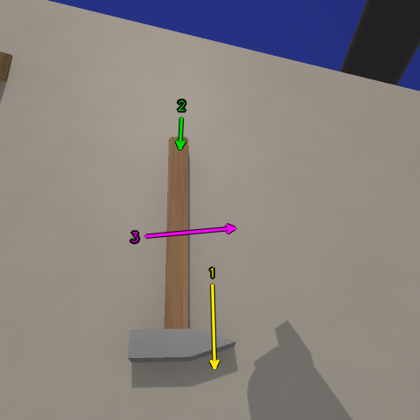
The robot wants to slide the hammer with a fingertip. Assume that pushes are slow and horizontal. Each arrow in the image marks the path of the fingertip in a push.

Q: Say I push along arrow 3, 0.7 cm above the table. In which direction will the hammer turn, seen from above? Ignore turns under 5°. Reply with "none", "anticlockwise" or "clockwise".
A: clockwise
